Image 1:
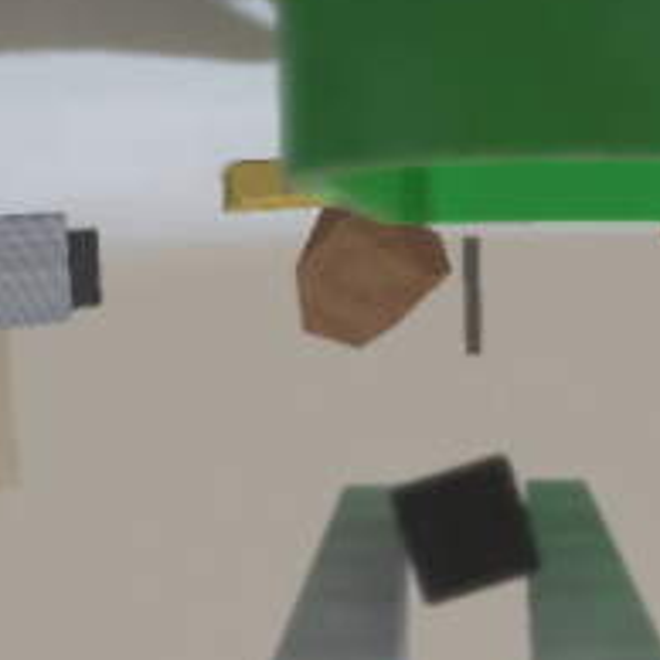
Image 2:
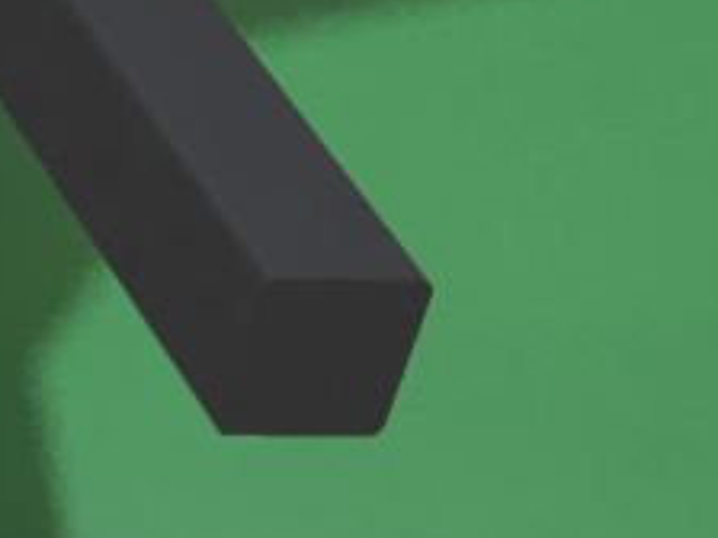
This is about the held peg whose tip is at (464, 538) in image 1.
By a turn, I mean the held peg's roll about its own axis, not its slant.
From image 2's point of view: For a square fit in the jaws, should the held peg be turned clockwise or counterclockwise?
Counterclockwise

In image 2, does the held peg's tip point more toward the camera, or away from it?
Toward
